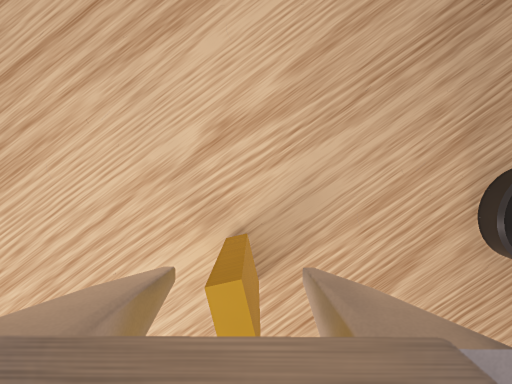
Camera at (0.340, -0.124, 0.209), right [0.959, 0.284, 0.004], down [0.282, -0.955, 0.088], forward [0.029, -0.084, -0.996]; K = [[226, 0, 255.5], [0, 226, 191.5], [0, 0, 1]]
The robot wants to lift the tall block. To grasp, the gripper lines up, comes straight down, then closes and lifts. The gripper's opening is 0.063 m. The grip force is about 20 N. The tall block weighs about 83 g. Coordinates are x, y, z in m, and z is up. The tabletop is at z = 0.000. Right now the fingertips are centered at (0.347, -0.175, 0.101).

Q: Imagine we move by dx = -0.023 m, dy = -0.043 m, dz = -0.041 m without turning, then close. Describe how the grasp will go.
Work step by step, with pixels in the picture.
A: Open fingertips: (148, 295) and (240, 296)
Their height above the table: 0.059 m
Way in: a finger hits the tall block at (237, 332).
Answer: A finger hits the tall block on the way in.

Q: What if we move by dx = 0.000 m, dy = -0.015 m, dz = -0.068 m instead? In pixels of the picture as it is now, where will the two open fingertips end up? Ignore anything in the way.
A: (200, 253) and (279, 253)

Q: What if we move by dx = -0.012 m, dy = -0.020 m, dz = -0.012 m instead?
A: (152, 290) and (266, 291)
